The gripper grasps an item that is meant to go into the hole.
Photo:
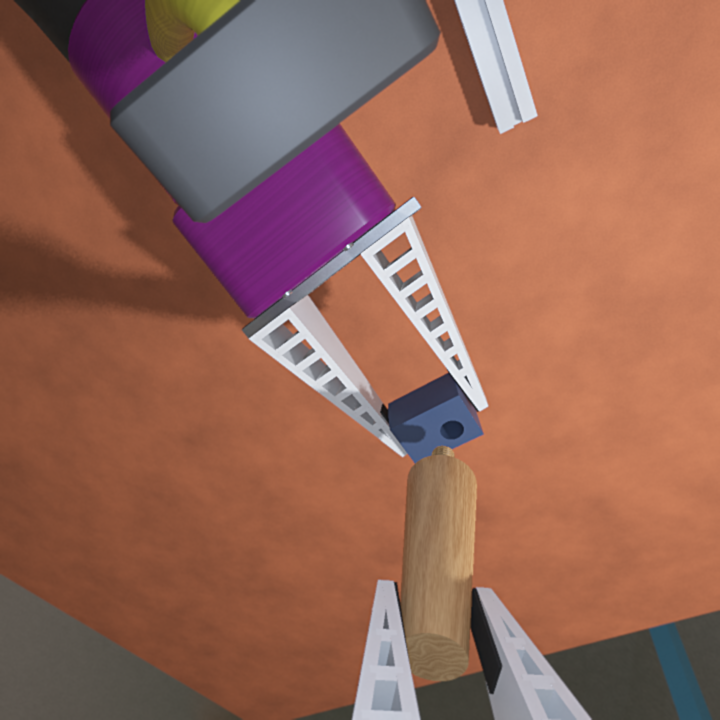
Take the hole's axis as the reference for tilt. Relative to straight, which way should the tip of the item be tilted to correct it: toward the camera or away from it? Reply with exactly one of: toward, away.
toward

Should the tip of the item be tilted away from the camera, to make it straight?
No

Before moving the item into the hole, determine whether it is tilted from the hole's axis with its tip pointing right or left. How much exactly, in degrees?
8° right

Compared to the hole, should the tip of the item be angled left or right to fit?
Left.

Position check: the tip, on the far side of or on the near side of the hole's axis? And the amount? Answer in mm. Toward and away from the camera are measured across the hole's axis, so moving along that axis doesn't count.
0.7 mm to the far side

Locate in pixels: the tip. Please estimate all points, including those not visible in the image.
(443, 454)

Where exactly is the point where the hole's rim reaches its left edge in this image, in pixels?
(440, 432)

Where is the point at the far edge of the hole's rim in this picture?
(454, 439)

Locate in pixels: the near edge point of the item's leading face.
(441, 445)

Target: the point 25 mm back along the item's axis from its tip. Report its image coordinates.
(441, 491)

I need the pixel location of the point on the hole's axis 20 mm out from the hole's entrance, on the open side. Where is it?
(459, 458)

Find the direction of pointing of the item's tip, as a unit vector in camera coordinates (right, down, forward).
[0.18, -0.41, 0.89]

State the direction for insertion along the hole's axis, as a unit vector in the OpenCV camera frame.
[0.02, -0.48, 0.88]

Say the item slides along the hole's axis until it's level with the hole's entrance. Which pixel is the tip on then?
(438, 434)

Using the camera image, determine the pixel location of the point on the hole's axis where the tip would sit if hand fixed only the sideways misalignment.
(457, 450)

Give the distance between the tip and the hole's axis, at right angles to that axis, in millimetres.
6.3
